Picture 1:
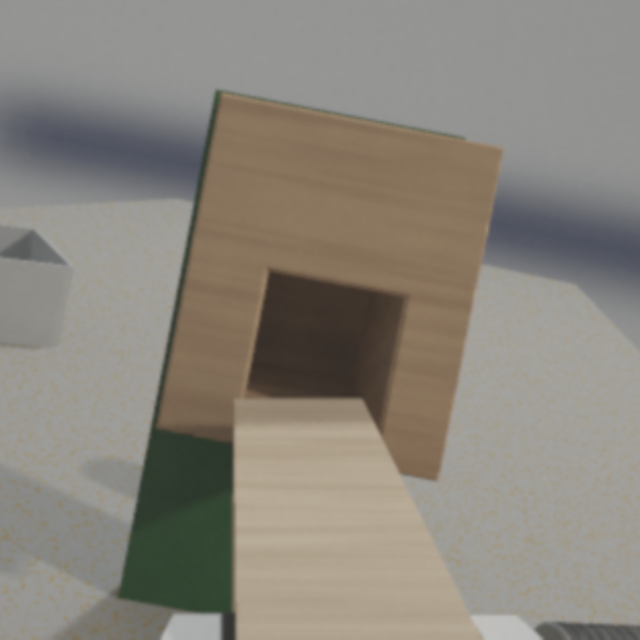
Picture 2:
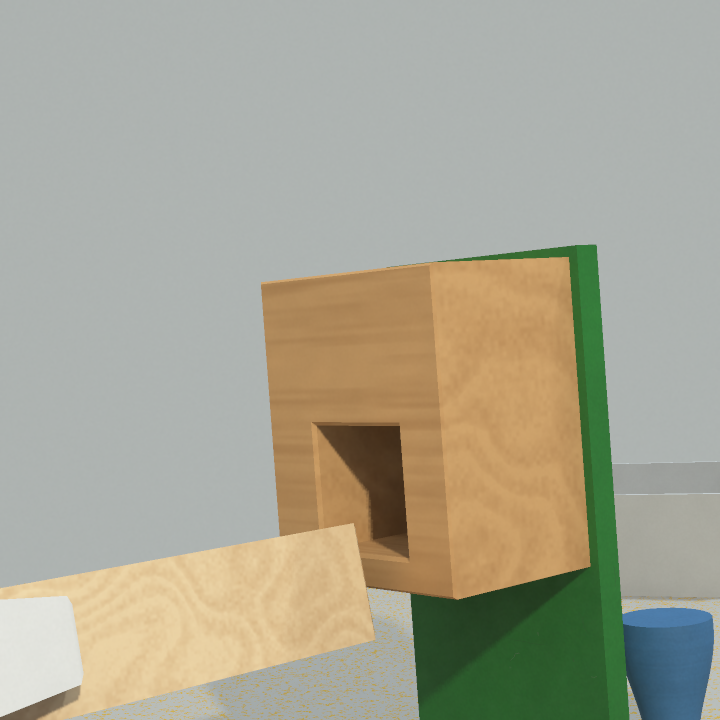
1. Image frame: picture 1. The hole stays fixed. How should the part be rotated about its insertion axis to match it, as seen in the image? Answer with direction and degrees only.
clockwise 10 degrees
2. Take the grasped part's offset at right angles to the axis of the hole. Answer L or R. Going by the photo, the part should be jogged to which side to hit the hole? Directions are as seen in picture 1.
R
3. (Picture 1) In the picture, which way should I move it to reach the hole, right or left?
right
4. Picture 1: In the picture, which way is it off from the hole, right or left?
left
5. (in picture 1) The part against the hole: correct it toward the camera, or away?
toward the camera
